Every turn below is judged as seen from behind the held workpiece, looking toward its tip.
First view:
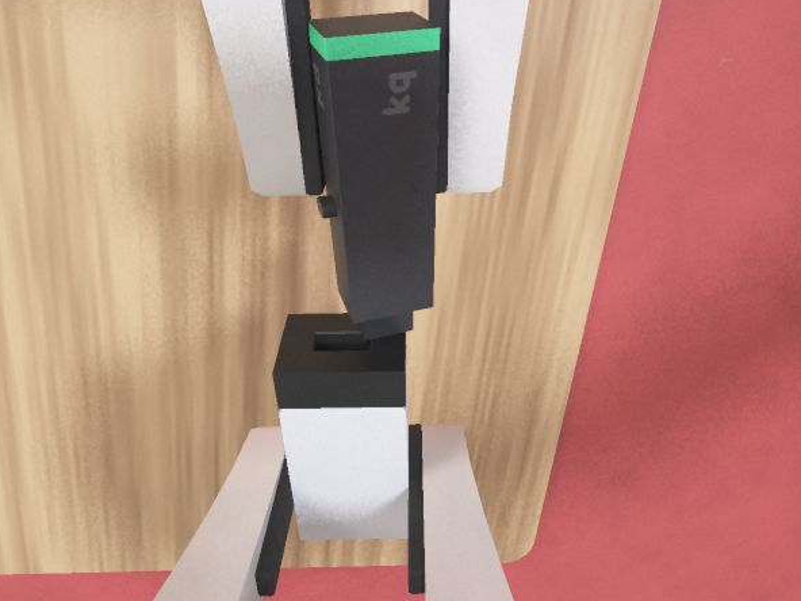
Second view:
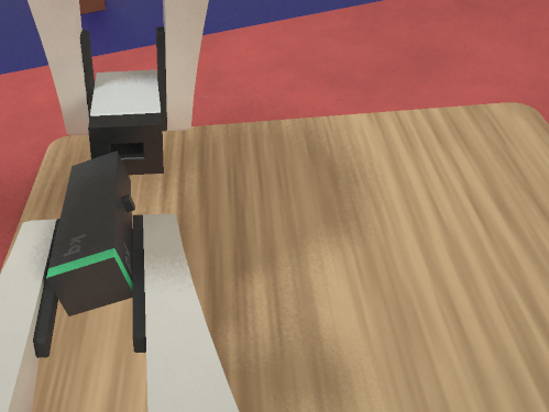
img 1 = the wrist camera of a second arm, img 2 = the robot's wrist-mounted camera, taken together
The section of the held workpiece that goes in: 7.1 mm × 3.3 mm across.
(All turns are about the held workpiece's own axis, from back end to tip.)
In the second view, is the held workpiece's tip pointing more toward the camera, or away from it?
away
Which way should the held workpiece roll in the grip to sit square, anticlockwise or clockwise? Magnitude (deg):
18° clockwise
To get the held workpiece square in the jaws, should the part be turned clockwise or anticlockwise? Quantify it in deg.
18° clockwise
